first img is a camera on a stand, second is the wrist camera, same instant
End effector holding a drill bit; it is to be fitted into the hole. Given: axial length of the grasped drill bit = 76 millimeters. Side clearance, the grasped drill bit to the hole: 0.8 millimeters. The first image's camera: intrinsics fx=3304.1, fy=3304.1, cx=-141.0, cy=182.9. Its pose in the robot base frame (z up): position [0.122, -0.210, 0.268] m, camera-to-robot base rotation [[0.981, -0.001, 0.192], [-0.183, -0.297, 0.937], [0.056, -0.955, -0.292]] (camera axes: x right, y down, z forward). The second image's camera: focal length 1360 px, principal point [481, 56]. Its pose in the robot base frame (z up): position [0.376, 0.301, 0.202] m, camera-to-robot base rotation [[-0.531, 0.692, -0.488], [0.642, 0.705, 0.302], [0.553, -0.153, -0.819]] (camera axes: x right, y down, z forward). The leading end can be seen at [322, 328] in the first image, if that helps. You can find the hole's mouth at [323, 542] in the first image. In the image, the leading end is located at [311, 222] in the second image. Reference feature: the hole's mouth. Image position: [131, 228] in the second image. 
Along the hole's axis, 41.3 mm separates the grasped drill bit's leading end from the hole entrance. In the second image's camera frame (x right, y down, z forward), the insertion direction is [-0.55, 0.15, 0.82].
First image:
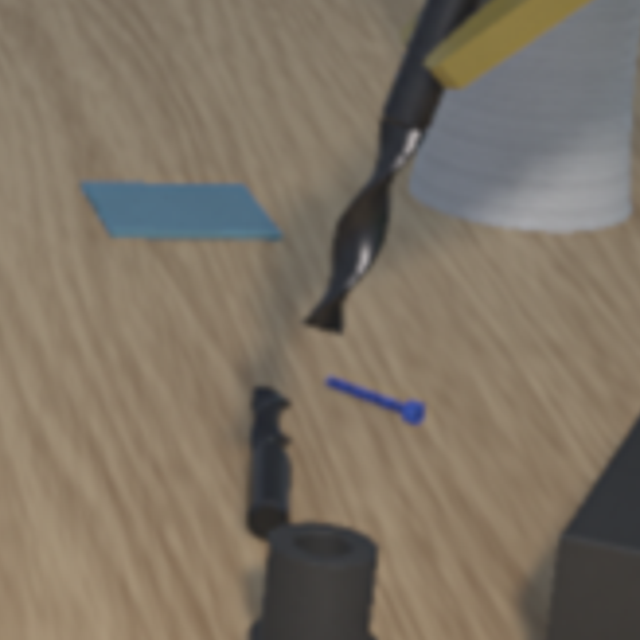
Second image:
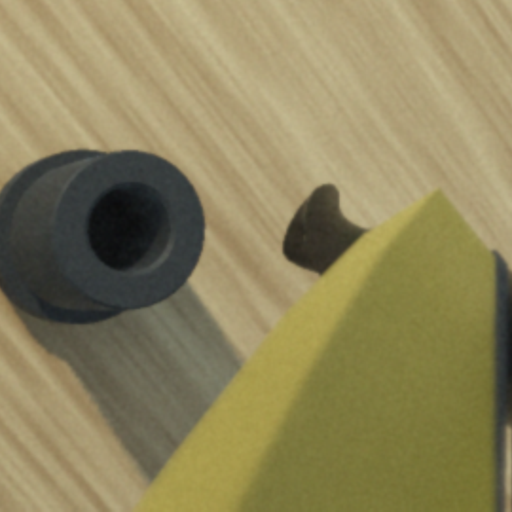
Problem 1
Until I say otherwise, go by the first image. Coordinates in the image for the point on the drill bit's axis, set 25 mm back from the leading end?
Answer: [371, 206]

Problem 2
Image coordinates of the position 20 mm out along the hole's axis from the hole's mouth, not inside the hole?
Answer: [334, 444]

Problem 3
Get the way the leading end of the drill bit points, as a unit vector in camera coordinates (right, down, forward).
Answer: [-0.33, 0.92, 0.23]

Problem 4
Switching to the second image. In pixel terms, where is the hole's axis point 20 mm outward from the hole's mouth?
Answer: [188, 220]

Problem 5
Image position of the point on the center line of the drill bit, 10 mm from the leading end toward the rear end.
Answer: [337, 238]

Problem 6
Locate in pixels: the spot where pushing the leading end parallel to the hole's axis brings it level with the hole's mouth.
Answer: [172, 238]

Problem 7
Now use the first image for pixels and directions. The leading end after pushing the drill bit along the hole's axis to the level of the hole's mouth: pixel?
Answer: [301, 532]

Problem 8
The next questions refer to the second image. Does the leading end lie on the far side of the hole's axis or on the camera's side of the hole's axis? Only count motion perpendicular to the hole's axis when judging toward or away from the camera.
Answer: Far side

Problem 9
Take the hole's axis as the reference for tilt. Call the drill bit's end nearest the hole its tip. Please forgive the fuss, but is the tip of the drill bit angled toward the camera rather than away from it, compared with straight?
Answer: No

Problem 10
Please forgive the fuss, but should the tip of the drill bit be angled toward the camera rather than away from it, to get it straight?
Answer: Yes

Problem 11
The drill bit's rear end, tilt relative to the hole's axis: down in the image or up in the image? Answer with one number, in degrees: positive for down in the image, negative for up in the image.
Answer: 10.8

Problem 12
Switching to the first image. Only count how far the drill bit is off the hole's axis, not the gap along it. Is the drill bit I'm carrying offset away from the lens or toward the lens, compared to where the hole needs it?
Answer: It's offset away from the lens.

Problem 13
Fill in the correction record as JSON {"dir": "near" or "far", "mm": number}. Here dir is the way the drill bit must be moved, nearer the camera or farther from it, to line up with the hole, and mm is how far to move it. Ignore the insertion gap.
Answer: {"dir": "near", "mm": 3.9}
